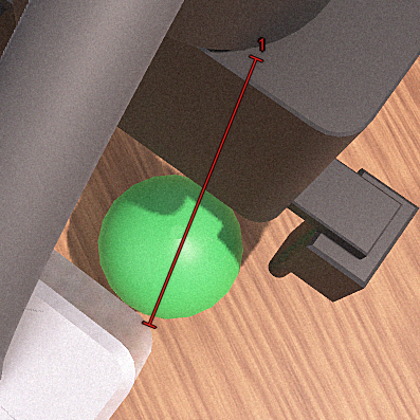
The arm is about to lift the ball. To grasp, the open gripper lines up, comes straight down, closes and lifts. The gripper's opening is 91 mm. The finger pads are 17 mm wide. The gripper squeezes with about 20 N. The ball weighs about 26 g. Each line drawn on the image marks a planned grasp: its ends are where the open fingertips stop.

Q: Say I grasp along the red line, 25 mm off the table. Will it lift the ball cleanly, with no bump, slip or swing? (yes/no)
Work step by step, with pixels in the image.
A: Open fingertips: (149, 324) and (256, 58)
Way in: clear.
The fingers overlap it by 19 mm from their tips.
Width at the pads: 42 mm
Once gripped, the pads press on it about 10° from head-on.
Weight: about 26 g
Center of mass: (170, 246), 3 mm horizontally from the middle of where it's gripped
The pads can hold that.
Answer: yes
